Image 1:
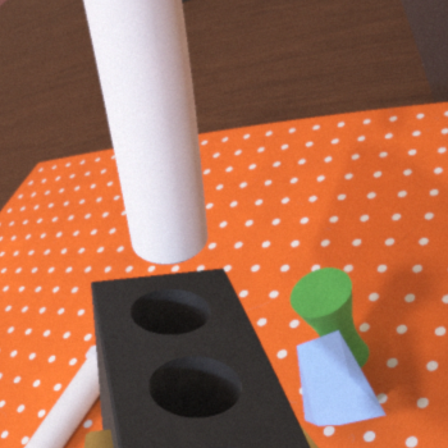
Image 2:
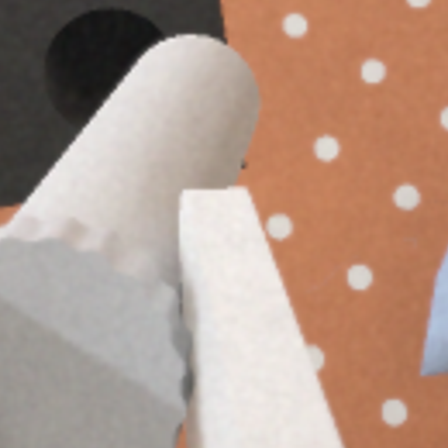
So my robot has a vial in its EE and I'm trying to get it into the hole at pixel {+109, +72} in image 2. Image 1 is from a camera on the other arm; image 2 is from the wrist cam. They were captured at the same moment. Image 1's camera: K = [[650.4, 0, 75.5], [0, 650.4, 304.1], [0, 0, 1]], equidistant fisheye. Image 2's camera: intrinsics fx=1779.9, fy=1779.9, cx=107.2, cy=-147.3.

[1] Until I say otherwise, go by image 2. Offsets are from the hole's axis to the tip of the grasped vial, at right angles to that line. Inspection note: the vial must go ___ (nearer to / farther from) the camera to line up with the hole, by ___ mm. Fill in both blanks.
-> Nearer to, 2.0 mm
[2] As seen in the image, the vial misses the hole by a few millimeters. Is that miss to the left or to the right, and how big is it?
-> To the right, 9.7 mm
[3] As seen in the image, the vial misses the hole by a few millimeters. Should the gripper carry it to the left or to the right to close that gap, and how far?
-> To the left, 9.7 mm
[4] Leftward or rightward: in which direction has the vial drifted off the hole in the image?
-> Rightward
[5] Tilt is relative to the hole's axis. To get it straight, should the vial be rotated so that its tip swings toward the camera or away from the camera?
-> Toward the camera
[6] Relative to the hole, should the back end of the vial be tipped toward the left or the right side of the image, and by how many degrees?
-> Toward the right side, 9 degrees
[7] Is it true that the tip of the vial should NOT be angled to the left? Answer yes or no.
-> no
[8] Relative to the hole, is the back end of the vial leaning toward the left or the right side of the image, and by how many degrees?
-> Toward the left side, 9 degrees
